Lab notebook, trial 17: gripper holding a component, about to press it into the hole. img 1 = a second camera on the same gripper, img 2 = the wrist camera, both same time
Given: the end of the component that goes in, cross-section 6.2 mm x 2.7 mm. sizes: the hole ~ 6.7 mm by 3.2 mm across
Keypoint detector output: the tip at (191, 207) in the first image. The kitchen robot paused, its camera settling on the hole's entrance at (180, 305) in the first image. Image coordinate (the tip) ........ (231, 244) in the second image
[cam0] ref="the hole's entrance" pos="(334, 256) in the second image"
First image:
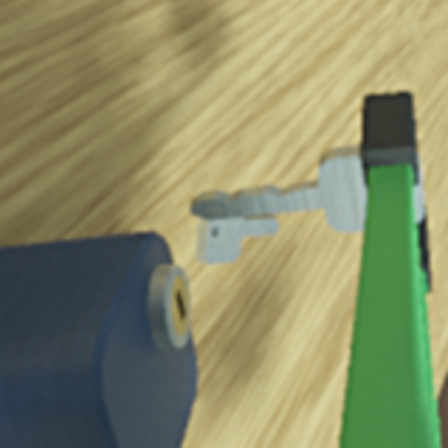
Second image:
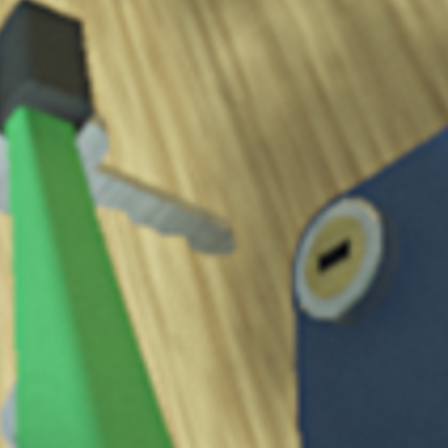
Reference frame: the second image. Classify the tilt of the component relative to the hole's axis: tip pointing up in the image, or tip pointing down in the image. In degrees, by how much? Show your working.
Tip at (231, 244)
30 mm back along its center line: (64, 169)
If it were straight, that would be at (64, 169)
The difference has a component of 0.0 px up in the image
At about 6.96 px/mm, that's 0.0 / 6.96 = 0.0 mm
Its back end leans asin(0.0 / 30) = 0° that way
=> 0 deg

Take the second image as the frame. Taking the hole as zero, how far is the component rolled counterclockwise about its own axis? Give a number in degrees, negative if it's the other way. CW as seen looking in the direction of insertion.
14

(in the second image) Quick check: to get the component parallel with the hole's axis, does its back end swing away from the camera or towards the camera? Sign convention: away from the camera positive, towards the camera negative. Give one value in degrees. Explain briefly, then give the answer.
If it were straight, the component would be seen about 59° from end-on
It's seen about 59° from end-on
Its back end leans 59 - 59 = 0°
=> 0

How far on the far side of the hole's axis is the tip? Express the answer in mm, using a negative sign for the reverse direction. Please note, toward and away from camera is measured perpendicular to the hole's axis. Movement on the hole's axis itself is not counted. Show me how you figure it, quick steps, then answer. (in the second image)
The second image: tip at (231, 244), hole at (334, 256)
The first image: tip at (191, 207), hole at (180, 305)
Let g be the gap along the axis, d the offset away from the second image's camera, and s the offset downward in the second image
s ≈ 4.6 mm
In the second image it looks 14.3 mm out along the axis: 0.81 g + 0.58 d - 0.01 s = 14.3
In the first image it looks -19.6 mm across the axis (down is positive): -1.0 d - 0.08 s = -19.6
Solving: g = 3.9 mm, d = 19.2 mm
=> 19.2
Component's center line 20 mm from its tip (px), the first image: (287, 197)
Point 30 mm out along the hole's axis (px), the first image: (325, 288)
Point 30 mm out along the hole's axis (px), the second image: (154, 173)
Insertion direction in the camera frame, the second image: [0.86, 0.42, 0.30]
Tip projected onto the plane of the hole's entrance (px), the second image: (252, 254)
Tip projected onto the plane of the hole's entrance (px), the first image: (172, 209)
